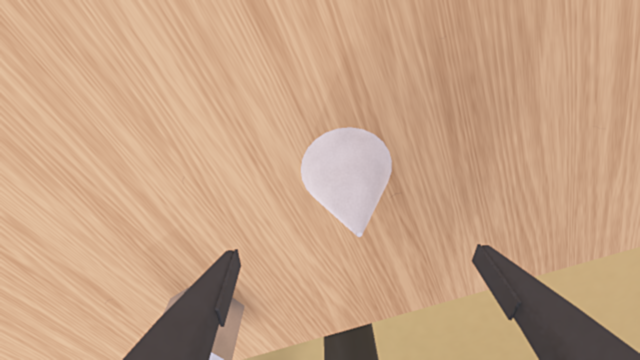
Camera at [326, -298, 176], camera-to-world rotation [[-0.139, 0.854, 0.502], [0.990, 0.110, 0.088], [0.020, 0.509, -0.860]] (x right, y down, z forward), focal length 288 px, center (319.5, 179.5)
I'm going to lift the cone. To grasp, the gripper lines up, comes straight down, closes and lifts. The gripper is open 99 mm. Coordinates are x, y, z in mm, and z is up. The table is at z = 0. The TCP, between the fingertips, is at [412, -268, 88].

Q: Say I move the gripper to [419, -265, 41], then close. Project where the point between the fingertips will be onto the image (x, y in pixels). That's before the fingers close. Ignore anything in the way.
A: [350, 205]

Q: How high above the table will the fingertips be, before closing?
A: 41 mm

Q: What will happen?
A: It's held firmly, and lifts cleanly.
